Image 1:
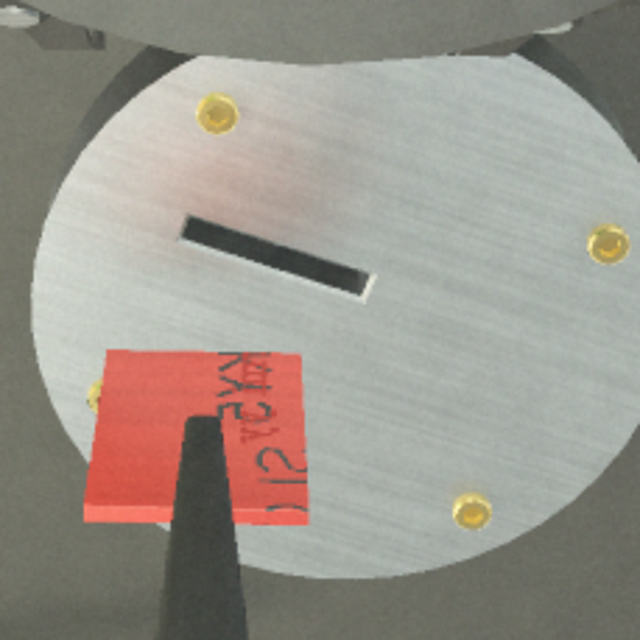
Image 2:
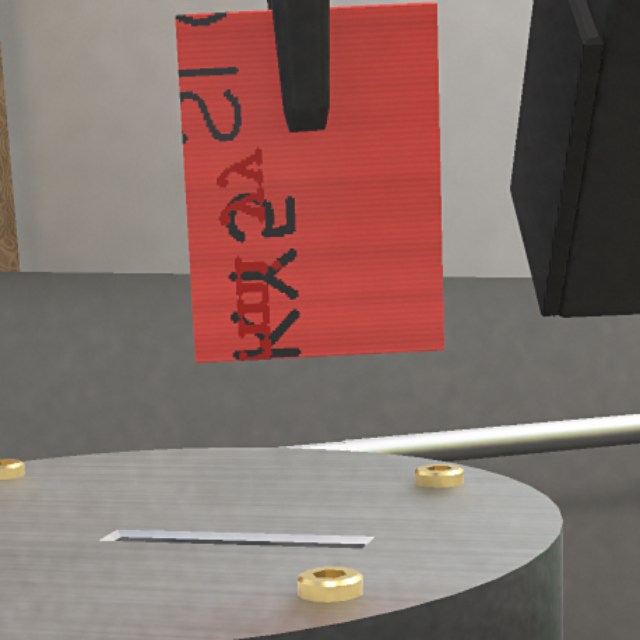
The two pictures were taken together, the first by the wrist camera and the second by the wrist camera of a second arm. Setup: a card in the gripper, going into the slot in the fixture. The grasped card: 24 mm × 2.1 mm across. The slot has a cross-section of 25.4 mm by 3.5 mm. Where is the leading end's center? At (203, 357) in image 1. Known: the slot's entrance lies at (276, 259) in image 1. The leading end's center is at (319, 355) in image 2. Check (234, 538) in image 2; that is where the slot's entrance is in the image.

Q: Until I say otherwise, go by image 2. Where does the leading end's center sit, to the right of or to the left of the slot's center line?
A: right
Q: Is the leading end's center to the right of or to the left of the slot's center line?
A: right
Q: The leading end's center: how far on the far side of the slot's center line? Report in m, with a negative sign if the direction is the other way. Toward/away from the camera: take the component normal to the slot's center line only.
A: 0.005
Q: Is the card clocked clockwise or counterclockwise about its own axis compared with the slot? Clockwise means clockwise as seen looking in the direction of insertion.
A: counterclockwise
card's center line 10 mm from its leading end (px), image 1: (201, 402)
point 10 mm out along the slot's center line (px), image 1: (277, 296)
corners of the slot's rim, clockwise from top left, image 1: (189, 218), (371, 277), (361, 298), (181, 240)
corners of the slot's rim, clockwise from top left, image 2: (106, 539), (120, 531), (366, 538), (357, 546)
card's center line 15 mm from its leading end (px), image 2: (313, 197)
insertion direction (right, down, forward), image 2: [0.05, 0.97, 0.23]
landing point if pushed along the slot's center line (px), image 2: (326, 521)
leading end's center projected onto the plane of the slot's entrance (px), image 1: (206, 292)
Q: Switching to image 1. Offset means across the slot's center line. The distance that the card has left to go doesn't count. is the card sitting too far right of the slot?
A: no
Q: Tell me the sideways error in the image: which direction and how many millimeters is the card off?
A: Left, 9 mm
